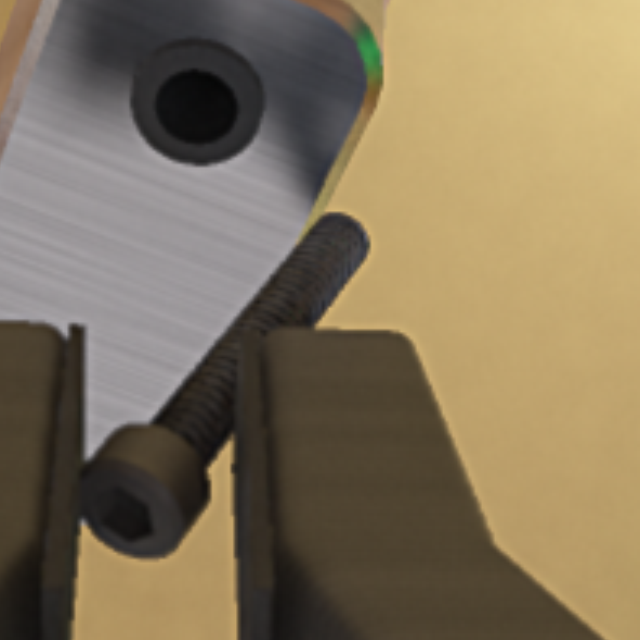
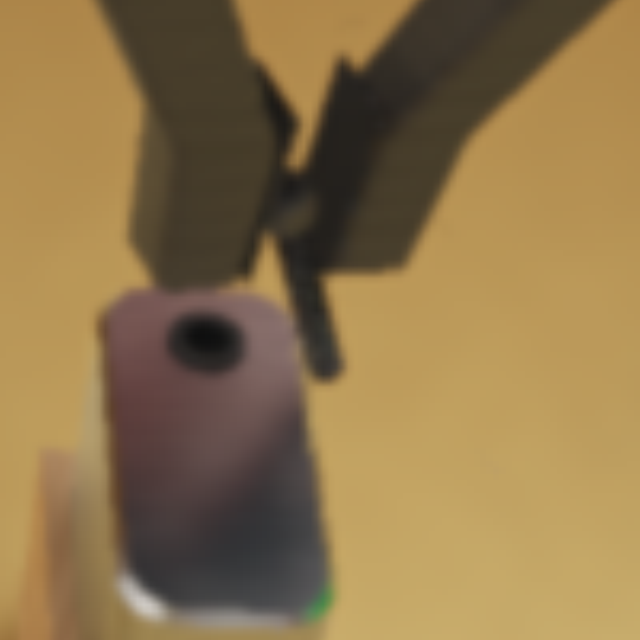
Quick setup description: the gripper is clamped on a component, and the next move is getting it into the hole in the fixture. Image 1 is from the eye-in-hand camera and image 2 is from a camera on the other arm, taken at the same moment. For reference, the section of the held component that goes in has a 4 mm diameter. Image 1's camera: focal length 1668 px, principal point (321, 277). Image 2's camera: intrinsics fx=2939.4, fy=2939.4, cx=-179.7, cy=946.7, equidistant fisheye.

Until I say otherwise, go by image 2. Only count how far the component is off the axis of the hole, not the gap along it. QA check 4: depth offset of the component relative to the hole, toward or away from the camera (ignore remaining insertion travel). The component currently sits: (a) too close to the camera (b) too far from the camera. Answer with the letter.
a

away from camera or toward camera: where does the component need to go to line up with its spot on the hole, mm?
away from camera, 1.5 mm

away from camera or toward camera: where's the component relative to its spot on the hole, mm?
toward camera, 1.5 mm

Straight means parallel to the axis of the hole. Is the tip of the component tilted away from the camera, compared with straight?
Yes

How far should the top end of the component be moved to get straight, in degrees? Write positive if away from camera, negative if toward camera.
+13°

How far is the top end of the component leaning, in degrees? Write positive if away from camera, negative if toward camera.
-13°

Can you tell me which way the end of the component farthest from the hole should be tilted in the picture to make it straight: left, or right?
Right

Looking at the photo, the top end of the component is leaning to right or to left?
left

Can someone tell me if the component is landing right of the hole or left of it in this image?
It's landing right of it.
